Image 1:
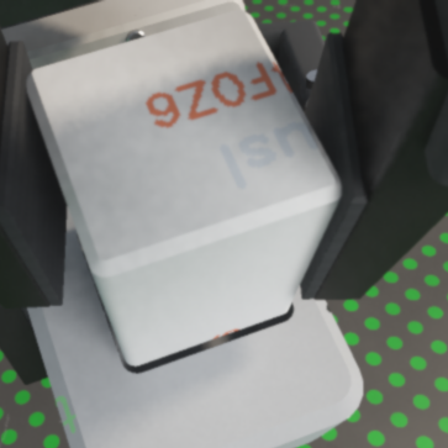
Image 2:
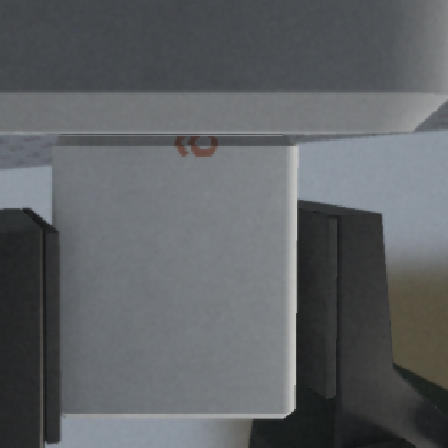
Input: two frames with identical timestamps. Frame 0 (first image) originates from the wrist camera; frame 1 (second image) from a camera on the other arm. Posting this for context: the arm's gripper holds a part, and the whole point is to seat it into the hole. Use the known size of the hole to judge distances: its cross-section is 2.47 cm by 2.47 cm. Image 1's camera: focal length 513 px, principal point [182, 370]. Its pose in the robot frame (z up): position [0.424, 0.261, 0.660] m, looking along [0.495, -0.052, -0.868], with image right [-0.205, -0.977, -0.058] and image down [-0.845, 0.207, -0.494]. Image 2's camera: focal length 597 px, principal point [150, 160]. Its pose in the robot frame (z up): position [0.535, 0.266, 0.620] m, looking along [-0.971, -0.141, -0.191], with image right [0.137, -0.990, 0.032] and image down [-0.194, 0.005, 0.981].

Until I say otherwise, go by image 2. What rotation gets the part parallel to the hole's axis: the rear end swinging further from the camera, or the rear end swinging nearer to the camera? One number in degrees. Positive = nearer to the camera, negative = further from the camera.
0

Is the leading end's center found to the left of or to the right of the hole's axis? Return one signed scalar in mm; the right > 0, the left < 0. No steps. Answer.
-0.1

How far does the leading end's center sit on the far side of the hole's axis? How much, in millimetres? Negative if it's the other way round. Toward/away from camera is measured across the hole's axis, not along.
-0.1

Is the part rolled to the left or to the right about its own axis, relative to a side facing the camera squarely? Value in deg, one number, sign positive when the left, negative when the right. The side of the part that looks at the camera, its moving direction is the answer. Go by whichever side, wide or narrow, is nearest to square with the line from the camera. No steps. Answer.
-2

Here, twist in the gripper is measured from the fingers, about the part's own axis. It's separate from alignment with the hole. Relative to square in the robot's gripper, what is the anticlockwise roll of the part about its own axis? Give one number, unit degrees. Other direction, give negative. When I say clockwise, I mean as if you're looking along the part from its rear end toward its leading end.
+19

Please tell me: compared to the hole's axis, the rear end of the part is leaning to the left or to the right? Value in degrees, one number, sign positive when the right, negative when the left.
0

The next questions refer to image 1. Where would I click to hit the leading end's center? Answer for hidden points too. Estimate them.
[181, 268]

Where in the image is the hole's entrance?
[182, 269]

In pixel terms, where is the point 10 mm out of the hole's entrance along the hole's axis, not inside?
[181, 229]

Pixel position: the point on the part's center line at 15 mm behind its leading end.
[179, 204]

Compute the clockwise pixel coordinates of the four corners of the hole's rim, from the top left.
[72, 224], [231, 172], [299, 316], [127, 378]

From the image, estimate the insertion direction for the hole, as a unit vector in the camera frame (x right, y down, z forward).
[0.01, 0.29, 0.96]

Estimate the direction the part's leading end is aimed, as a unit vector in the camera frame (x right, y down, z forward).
[0.01, 0.29, 0.96]

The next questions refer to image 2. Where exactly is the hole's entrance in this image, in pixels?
[172, 134]

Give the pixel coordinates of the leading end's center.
[170, 136]

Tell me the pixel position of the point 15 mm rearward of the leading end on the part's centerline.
[170, 269]

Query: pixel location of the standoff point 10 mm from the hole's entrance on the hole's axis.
[172, 223]

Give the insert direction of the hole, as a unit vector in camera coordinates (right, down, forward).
[0.00, -1.00, -0.04]

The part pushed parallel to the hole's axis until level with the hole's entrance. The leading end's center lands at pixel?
[170, 134]

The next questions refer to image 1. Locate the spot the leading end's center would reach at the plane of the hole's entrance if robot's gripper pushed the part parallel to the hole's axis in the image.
[181, 268]

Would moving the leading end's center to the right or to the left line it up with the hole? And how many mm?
0.2 mm right

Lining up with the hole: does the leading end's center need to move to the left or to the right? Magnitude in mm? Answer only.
0.2 mm right
